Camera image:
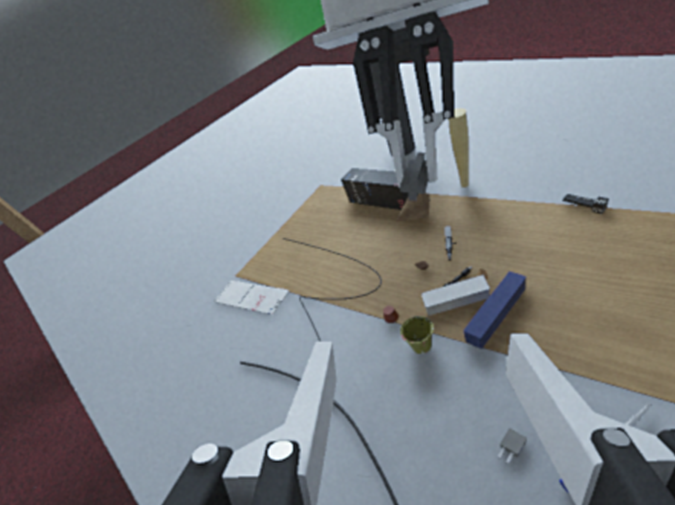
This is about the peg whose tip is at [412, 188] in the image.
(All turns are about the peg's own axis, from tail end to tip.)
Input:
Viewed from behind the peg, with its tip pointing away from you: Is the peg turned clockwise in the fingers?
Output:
no
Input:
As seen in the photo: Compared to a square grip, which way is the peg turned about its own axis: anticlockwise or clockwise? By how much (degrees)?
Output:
clockwise, 14°
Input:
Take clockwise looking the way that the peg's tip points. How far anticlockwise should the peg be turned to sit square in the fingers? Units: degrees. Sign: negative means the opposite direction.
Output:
-14
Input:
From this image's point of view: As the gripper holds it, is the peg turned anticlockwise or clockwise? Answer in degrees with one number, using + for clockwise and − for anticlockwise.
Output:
14
